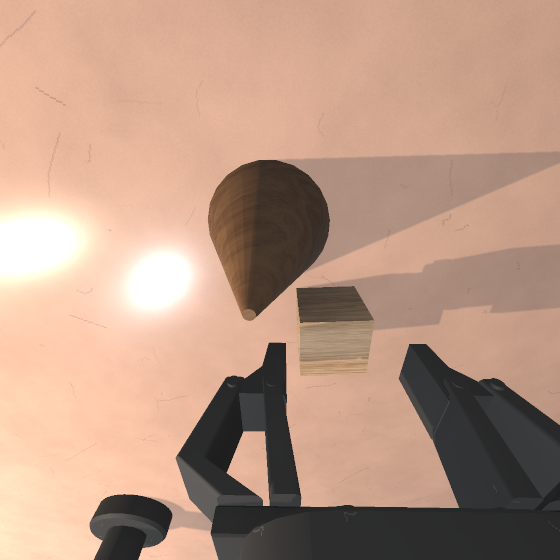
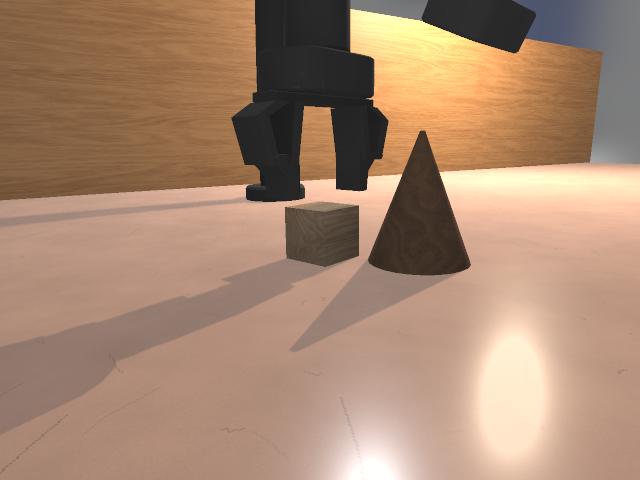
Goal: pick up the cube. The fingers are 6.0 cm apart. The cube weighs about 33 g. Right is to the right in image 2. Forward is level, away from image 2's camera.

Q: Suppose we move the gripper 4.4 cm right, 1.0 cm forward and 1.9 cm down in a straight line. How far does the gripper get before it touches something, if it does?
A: About 2.4 cm
